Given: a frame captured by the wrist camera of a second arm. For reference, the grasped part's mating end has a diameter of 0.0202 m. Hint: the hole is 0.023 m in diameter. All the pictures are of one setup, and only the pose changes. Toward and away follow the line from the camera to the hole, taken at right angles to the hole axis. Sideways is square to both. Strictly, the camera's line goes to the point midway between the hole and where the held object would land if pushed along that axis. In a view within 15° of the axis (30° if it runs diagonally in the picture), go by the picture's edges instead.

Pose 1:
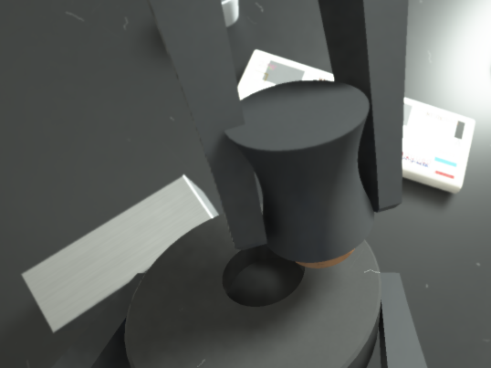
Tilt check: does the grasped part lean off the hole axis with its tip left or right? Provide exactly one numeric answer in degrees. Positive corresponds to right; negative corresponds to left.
5

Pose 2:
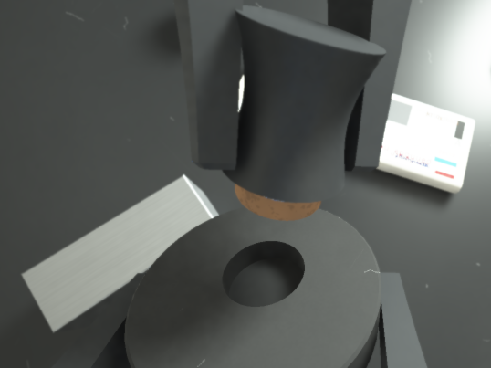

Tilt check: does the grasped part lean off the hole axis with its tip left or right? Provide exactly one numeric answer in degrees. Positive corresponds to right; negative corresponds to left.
-18

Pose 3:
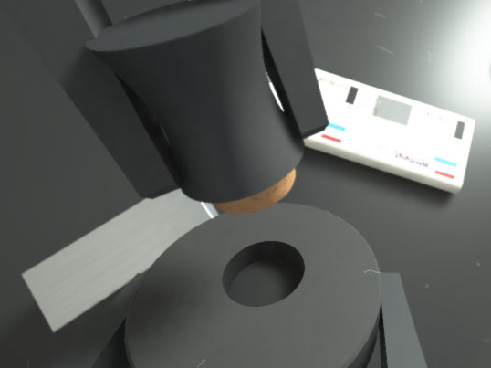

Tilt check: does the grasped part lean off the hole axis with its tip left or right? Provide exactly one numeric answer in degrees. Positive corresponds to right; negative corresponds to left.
10

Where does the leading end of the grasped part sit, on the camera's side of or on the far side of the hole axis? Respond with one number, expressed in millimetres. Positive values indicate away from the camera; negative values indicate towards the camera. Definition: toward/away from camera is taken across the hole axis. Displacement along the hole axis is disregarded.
1

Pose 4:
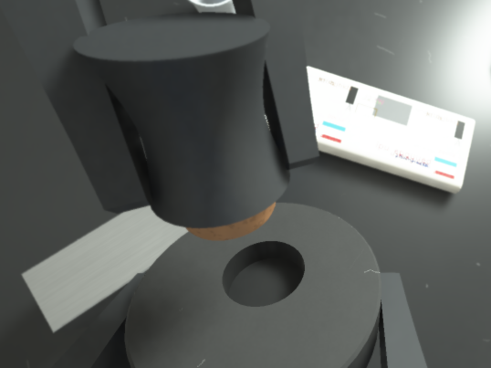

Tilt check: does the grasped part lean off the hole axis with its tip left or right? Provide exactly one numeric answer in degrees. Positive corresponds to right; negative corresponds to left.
0

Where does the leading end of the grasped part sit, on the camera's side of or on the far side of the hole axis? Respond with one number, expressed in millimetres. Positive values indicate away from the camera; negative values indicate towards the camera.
-3

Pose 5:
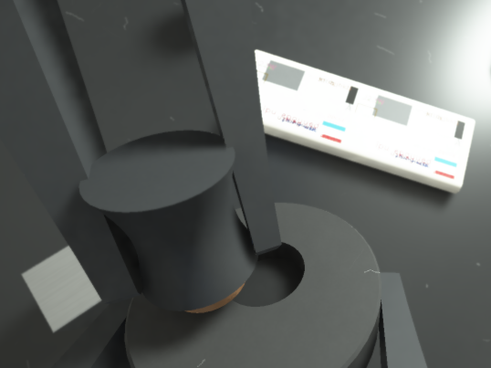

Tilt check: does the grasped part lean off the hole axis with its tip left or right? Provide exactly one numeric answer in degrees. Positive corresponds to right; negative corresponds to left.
0

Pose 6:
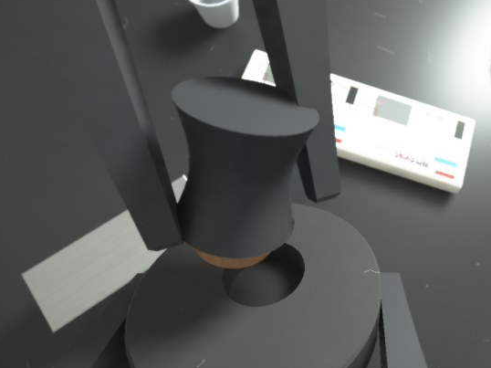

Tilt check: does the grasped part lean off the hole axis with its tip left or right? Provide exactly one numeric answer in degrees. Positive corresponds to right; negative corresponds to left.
-16

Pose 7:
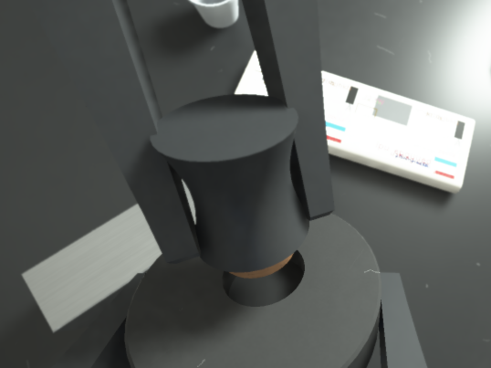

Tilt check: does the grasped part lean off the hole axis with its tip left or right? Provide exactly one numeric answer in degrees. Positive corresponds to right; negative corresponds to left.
0

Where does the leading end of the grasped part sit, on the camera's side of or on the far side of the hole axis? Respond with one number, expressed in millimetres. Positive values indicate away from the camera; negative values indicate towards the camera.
0

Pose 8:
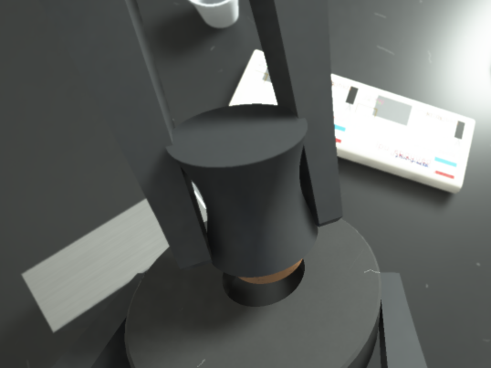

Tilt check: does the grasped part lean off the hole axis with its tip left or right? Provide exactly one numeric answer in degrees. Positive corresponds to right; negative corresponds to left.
0

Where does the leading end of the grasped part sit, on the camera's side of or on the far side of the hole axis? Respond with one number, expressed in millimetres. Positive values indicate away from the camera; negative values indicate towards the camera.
-1
